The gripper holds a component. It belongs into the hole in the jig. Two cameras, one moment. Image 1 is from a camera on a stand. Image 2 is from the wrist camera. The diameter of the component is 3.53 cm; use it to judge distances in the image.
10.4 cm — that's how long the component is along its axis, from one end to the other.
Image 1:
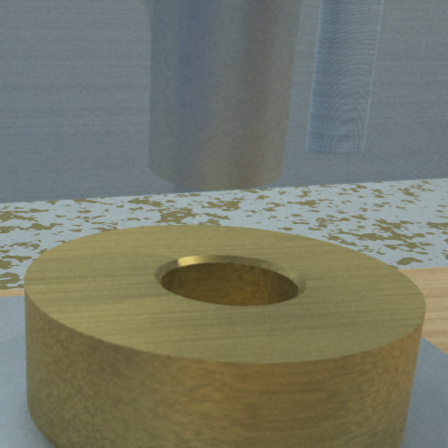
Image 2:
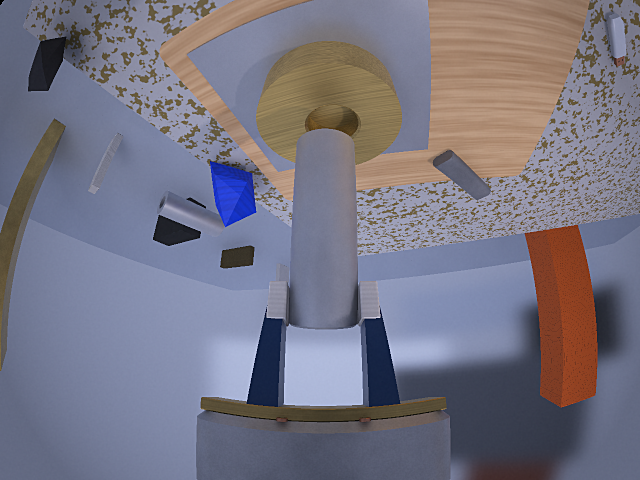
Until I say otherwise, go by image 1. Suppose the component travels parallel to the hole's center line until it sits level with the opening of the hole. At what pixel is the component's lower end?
[208, 266]
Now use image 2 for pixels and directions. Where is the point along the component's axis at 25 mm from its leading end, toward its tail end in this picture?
[325, 181]
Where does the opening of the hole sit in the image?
[333, 125]
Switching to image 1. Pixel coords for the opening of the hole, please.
[229, 278]
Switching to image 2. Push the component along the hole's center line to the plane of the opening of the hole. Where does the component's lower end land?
[325, 116]
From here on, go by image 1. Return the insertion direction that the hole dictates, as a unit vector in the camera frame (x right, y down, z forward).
[-0.02, 0.94, 0.35]
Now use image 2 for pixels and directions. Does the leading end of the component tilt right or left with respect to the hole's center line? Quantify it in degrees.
1° right
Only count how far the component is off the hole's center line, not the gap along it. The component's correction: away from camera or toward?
Away from the camera.
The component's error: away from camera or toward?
Toward the camera.
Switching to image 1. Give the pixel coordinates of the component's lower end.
[215, 165]
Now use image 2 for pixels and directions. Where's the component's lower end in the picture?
[325, 145]
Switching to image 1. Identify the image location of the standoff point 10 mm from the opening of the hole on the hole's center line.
[232, 241]
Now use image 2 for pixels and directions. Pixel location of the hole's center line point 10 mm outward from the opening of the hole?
[333, 135]
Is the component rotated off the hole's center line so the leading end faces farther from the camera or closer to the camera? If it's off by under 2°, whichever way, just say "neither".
Closer
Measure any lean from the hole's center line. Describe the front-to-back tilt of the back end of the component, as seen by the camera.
Leaning away from the camera
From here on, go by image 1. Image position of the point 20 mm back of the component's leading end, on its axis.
[220, 89]
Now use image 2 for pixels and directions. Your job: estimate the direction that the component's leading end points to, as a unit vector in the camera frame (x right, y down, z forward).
[0.01, -0.98, 0.20]
